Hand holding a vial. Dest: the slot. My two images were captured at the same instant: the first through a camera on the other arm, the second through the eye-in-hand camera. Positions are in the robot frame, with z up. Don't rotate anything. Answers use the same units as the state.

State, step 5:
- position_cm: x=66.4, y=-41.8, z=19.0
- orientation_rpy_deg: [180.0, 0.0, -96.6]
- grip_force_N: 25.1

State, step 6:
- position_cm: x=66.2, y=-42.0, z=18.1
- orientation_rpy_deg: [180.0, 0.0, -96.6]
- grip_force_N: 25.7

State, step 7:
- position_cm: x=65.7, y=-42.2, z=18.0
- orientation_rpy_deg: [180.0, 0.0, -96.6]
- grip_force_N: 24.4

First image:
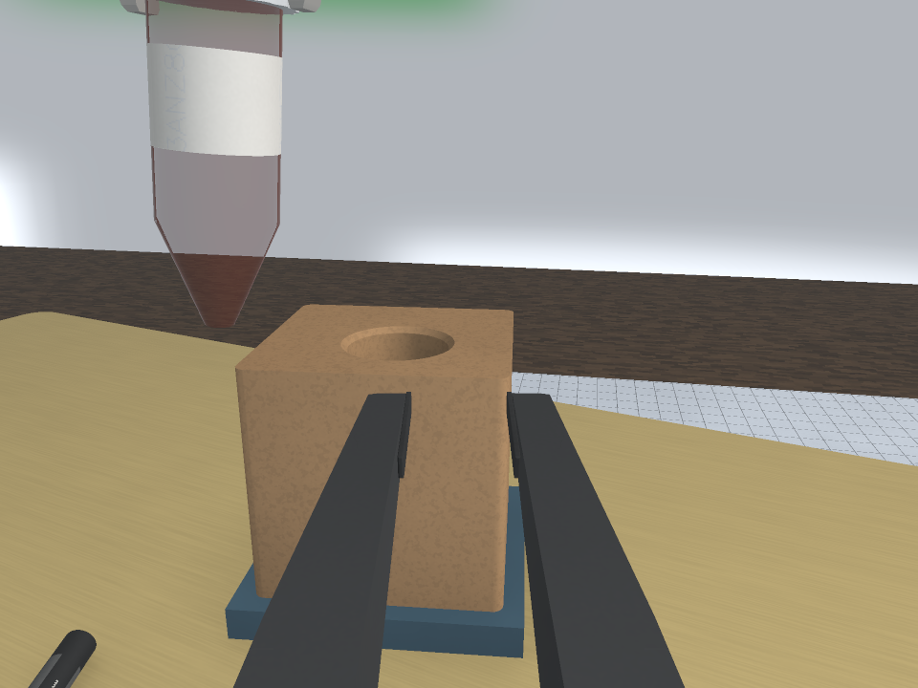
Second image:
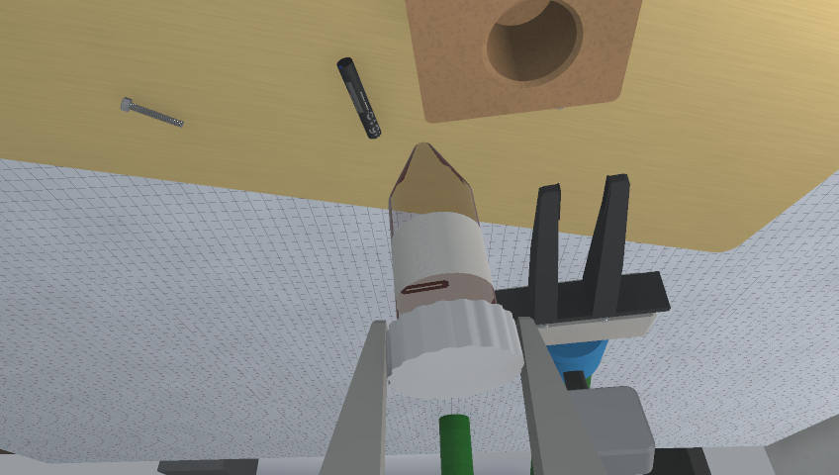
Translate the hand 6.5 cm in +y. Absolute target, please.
x=65.7, y=-35.7, z=18.0
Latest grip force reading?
24.4 N
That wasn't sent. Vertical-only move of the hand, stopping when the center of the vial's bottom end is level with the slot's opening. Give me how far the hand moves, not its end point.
x=0.0, y=0.0, z=-1.1
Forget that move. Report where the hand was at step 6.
x=66.2, y=-42.0, z=18.1
